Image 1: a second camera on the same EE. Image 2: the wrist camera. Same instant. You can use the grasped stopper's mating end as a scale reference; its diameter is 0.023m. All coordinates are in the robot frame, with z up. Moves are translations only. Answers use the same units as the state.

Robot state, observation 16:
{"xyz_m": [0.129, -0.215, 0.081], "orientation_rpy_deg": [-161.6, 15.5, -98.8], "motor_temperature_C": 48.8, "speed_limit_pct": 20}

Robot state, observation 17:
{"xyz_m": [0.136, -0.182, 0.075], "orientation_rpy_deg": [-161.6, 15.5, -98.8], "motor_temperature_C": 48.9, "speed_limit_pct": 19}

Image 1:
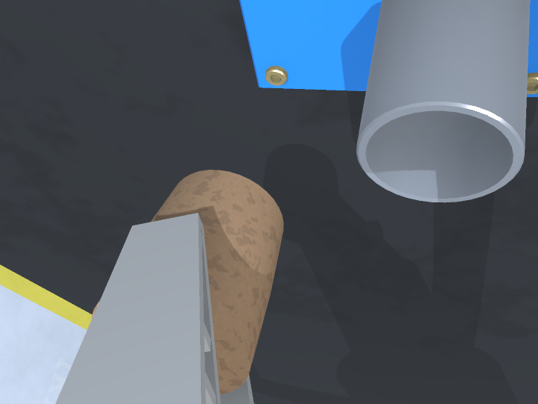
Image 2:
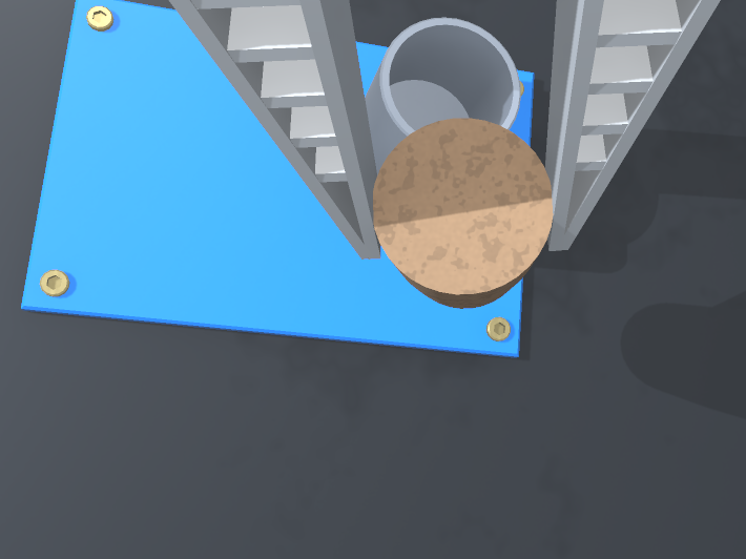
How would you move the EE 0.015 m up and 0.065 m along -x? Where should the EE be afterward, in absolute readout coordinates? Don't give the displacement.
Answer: [0.071, -0.182, 0.090]
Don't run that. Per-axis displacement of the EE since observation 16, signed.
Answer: [0.007, 0.033, -0.006]
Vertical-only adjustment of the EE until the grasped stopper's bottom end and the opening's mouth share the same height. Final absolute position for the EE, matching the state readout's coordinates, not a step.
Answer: [0.136, -0.182, 0.061]
